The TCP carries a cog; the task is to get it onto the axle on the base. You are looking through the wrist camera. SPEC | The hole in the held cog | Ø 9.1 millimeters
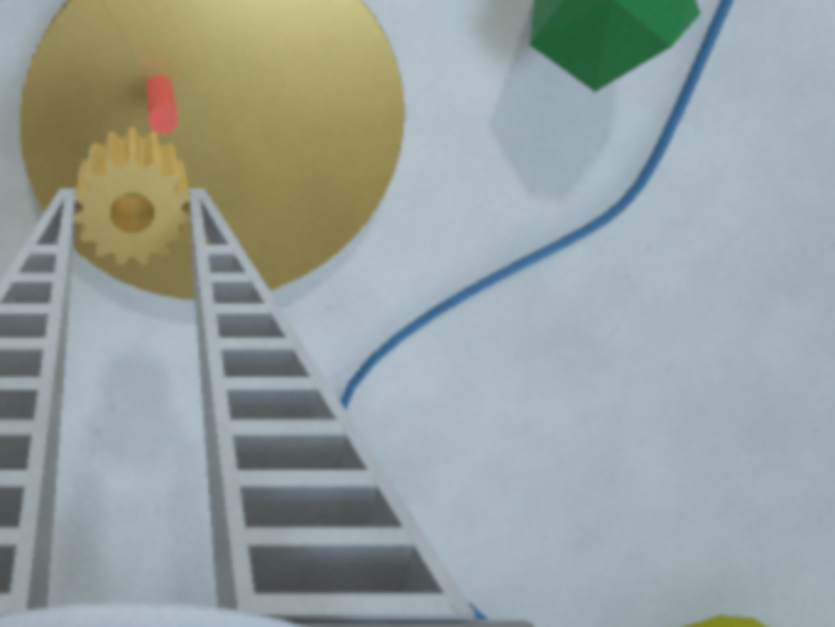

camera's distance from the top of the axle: 20.7 cm
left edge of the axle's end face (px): [148, 120]
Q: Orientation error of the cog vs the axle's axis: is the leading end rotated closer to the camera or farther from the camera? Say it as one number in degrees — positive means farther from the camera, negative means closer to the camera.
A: 0
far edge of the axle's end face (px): [163, 134]
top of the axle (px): [163, 120]
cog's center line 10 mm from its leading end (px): [132, 196]
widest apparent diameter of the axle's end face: 30 px
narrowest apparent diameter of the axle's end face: 28 px
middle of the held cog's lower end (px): [132, 178]
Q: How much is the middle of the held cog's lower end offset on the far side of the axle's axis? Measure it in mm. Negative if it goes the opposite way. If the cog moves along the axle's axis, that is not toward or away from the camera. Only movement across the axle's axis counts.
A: 0.8
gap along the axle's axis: 36.5 mm
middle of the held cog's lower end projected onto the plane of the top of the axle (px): [132, 124]
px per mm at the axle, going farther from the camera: 3.5
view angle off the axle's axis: 19 degrees
